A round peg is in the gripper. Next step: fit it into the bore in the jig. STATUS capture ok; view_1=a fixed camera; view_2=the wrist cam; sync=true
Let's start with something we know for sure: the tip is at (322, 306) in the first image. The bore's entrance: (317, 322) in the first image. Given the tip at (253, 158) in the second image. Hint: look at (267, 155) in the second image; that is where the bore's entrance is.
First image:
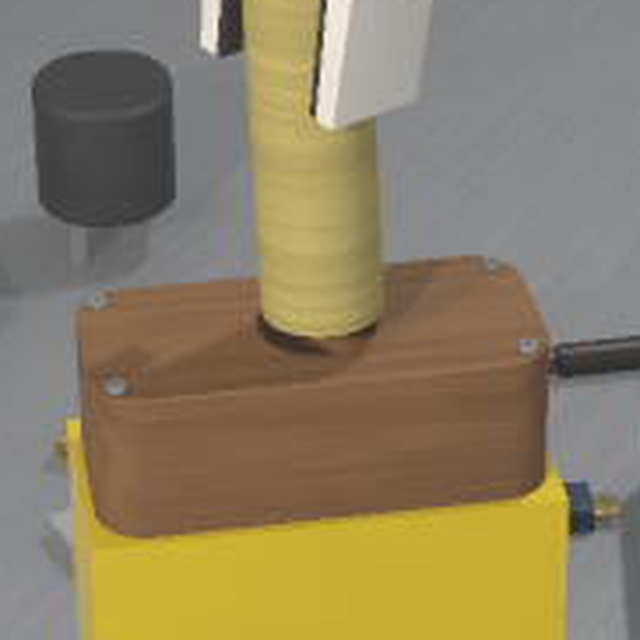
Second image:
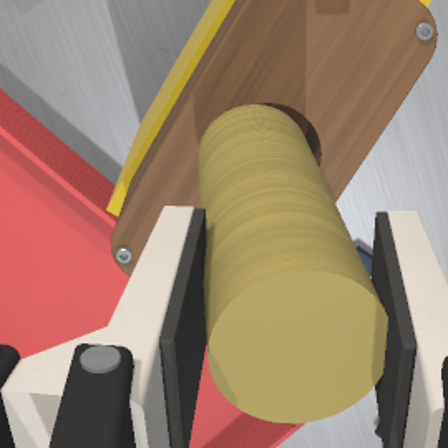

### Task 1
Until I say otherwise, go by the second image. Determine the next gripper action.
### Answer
Tilt the round peg's back end 3.4° left, pivoting on its tip. Move the round peg 3.5 mm right and 1.9 mm farther from the camera. Then guide it straight in.
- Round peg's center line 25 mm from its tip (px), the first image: (317, 201)
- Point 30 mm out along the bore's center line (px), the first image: (315, 200)
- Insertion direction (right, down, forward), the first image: [0.03, 0.89, 0.46]
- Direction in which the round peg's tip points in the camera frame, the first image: [0.07, 0.91, 0.42]
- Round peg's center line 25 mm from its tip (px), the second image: (263, 199)
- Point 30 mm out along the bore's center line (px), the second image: (273, 203)
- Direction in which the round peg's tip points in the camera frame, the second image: [-0.14, -0.33, 0.93]
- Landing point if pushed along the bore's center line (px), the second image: (252, 149)
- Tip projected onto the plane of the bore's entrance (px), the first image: (322, 331)
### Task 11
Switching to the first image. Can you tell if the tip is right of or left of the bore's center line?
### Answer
Right
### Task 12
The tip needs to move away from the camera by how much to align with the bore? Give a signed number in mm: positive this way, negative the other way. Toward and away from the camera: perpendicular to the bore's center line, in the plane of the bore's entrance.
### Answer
3.8
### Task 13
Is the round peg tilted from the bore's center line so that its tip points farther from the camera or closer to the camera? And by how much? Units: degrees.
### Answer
2.8° closer
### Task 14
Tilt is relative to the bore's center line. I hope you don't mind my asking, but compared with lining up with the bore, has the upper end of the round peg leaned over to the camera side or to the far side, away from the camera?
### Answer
Far side
